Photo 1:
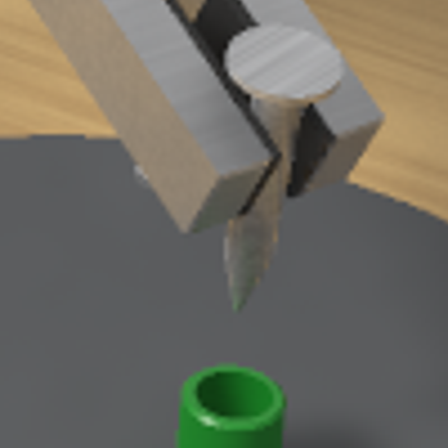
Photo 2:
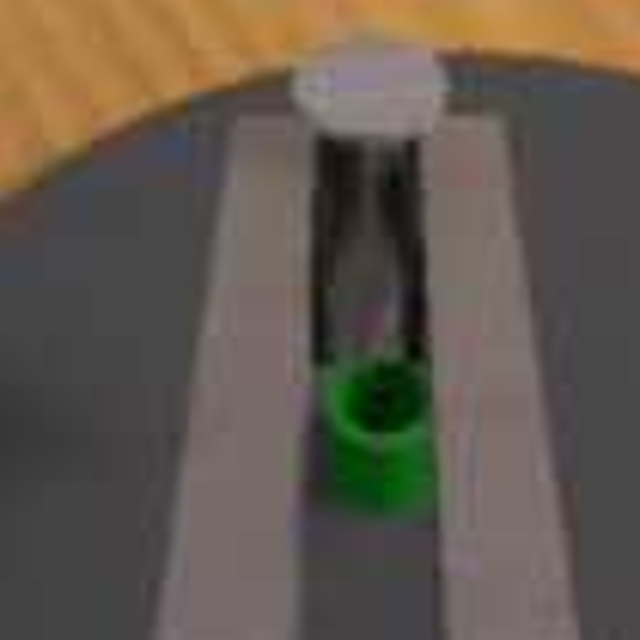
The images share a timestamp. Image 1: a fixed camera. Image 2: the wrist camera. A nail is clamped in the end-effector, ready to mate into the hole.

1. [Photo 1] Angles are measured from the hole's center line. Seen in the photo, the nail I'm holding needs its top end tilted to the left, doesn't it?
Yes

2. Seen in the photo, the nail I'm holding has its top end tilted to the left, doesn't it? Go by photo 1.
No

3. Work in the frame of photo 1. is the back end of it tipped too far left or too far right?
right

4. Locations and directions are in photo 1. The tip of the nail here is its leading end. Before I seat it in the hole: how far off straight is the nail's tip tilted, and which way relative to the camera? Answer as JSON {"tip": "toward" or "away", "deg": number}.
{"tip": "away", "deg": 5}

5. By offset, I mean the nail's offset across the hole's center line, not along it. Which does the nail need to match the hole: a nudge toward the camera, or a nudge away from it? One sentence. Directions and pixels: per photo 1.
It needs a nudge toward the camera.

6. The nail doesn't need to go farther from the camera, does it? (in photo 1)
No, it doesn't.

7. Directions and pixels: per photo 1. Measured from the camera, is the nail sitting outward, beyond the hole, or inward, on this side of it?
Outward
